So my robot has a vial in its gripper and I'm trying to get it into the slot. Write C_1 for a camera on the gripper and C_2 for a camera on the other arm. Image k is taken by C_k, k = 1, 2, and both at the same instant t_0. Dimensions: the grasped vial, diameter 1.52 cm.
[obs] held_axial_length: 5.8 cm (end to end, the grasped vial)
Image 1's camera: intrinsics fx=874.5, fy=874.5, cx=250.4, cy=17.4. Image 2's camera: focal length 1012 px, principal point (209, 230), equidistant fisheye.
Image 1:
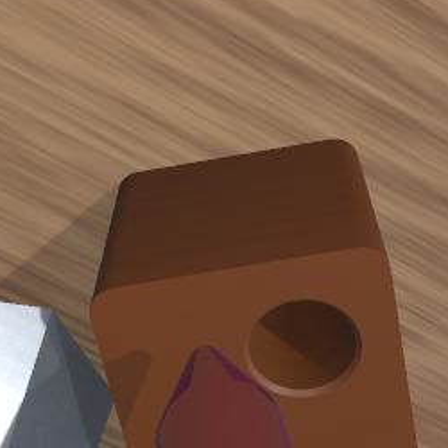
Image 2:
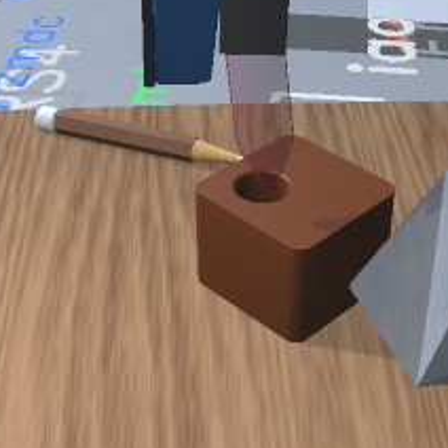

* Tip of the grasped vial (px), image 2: (270, 186)
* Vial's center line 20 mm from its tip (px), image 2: (262, 118)
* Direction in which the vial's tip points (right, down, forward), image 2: [0.12, 0.86, 0.49]
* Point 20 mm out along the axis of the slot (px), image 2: (263, 125)

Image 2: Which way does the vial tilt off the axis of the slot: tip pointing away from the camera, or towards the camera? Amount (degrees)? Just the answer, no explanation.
7° towards

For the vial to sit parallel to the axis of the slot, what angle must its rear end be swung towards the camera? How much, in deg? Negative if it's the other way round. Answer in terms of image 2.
7

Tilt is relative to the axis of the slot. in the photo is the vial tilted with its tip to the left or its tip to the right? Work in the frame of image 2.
right

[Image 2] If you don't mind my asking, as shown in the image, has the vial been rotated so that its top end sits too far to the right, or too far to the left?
Its top end sits 6° too far to the left.
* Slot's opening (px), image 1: (303, 349)
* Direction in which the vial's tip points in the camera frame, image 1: [-0.18, -0.29, 0.94]
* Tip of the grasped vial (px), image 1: (204, 357)
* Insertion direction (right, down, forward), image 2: [0.02, 0.80, 0.60]
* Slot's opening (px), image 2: (262, 185)
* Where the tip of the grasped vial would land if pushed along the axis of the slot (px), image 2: (269, 218)

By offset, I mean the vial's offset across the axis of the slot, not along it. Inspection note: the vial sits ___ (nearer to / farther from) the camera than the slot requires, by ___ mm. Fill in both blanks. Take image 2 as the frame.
Nearer to, 15.6 mm

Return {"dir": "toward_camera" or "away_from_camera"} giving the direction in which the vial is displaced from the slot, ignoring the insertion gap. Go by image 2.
{"dir": "toward_camera"}
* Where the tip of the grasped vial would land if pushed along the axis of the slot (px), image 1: (206, 306)
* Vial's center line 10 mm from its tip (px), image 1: (215, 412)

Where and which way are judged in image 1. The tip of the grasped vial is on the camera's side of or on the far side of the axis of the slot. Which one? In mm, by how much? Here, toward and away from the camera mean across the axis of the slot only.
8.0 mm to the camera's side

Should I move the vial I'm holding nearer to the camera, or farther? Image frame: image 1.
I should move it farther.
